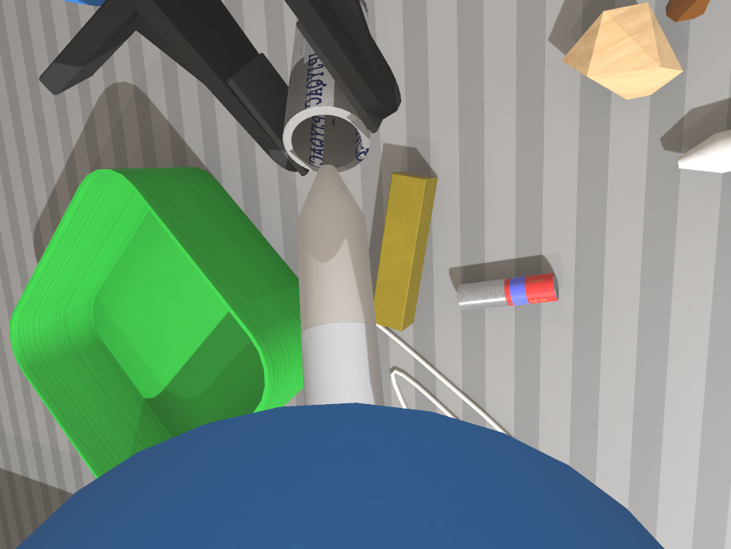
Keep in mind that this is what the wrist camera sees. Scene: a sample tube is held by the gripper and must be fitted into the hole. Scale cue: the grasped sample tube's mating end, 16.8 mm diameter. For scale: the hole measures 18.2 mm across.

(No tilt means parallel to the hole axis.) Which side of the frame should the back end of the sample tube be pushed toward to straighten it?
Left

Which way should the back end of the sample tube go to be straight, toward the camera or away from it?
Toward the camera, by 11.2°.

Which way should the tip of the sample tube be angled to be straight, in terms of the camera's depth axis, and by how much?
Away from the camera, 11.2°

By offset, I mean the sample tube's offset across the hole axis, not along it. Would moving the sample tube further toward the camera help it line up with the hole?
Yes

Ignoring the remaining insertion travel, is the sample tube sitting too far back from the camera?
Yes.

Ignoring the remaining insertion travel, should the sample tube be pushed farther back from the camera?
No.
